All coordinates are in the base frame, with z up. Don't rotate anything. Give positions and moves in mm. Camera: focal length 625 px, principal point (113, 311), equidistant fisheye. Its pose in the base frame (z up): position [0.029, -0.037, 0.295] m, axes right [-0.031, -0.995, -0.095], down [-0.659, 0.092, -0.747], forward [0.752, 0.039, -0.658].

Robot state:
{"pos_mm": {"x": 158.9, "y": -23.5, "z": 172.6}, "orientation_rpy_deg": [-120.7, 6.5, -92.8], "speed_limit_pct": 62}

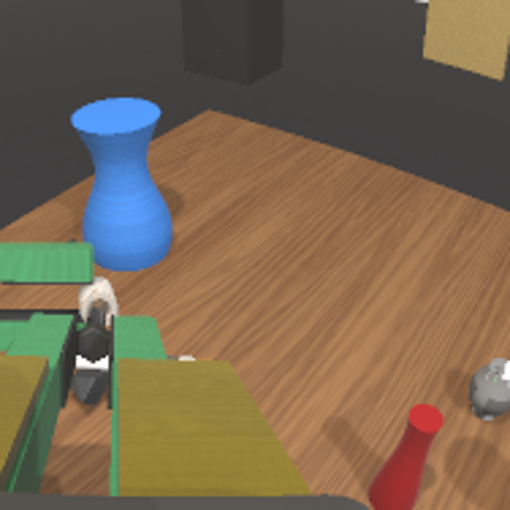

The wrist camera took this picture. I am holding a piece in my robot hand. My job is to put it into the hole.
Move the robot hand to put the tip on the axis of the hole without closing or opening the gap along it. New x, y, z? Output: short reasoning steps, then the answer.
Now at {"x": 158.9, "y": -23.5, "z": 172.6}
Move by {"x": 0.0, "y": -1.2, "z": -0.2}
x: 158.9 + 0.0 = 158.9
y: -23.5 - 1.2 = -24.7
z: 172.6 - 0.2 = 172.4
Answer: {"x": 158.9, "y": -24.7, "z": 172.4}

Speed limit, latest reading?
62%
